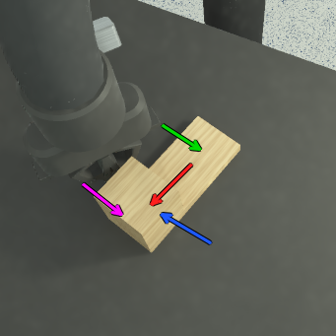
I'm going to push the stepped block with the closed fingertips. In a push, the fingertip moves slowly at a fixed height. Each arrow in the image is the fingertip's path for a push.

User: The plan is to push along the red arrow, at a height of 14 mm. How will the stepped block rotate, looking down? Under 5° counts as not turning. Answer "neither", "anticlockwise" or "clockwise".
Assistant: neither
